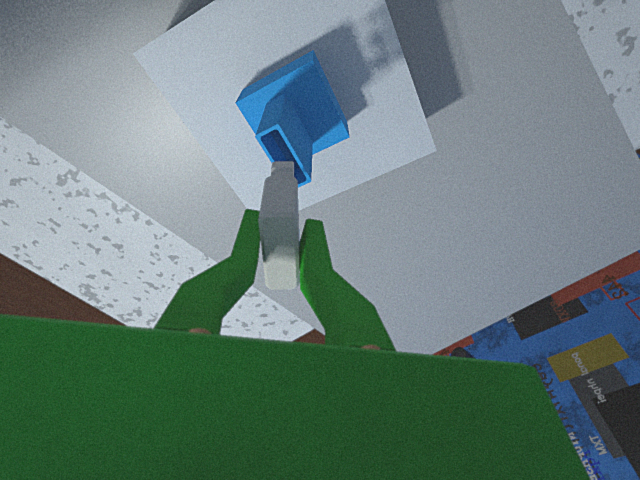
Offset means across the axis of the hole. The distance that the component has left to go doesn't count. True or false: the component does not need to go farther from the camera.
True
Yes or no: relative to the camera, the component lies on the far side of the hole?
Yes
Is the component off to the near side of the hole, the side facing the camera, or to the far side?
far
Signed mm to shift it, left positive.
2 mm
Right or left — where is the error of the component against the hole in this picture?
Right
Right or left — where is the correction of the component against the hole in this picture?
Left
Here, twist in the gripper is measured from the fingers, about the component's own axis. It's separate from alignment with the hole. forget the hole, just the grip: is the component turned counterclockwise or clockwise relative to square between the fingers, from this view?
counterclockwise
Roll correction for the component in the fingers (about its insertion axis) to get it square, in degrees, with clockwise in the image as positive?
13°
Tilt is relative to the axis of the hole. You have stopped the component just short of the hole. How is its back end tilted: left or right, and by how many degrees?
Right, 2°
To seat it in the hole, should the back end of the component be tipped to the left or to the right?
left
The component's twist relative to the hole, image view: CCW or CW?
CW
